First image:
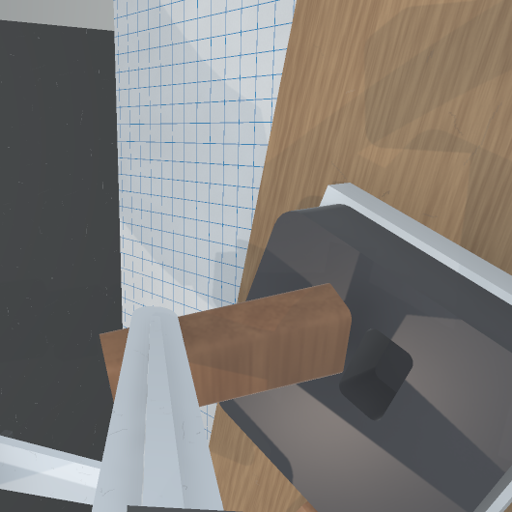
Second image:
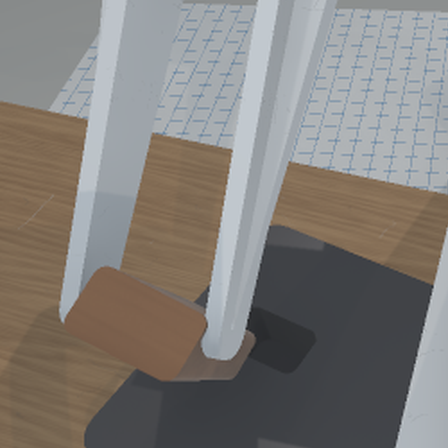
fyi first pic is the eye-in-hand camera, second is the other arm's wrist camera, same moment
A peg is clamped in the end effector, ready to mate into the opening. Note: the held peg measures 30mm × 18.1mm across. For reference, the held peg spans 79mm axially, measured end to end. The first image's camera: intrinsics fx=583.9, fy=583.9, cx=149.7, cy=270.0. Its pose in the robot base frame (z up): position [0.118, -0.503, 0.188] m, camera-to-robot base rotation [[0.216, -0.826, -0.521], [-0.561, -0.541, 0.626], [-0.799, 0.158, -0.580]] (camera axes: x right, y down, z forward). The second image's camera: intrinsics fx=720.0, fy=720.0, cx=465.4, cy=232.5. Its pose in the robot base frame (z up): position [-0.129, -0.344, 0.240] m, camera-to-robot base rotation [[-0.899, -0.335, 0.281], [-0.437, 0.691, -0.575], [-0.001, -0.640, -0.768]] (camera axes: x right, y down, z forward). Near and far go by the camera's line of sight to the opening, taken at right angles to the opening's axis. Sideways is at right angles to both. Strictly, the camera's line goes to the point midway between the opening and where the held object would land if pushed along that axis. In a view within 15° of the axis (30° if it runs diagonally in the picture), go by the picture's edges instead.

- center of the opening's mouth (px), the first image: [373, 375]
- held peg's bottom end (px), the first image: [334, 328]
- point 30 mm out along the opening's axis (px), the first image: [320, 399]
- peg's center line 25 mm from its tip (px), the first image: [265, 344]
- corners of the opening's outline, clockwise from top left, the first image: [370, 324], [417, 359], [377, 425], [336, 388]
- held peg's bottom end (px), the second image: [207, 339]
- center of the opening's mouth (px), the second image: [270, 339]
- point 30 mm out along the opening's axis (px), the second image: [252, 292]
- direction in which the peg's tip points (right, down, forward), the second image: [-0.13, 0.19, 0.97]
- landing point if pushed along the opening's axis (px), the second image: [216, 357]
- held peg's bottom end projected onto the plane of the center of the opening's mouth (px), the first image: [355, 321]

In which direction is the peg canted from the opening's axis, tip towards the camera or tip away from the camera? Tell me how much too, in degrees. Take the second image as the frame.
29° away

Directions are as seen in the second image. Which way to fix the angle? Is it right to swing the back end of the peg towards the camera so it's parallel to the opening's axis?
no

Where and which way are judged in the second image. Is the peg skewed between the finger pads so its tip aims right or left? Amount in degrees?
13° left

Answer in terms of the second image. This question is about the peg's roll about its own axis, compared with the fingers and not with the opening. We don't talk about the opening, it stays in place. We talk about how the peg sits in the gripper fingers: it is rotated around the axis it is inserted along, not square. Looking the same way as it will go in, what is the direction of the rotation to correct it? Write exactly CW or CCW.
CCW

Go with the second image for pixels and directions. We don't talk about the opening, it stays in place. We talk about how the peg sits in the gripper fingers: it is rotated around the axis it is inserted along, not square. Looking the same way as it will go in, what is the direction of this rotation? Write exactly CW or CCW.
CW

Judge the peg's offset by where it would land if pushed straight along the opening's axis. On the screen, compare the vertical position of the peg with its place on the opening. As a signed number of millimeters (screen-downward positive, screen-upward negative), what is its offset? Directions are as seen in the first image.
-19.6 mm

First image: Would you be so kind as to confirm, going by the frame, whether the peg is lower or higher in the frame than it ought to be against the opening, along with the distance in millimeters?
Higher, 19.6 mm
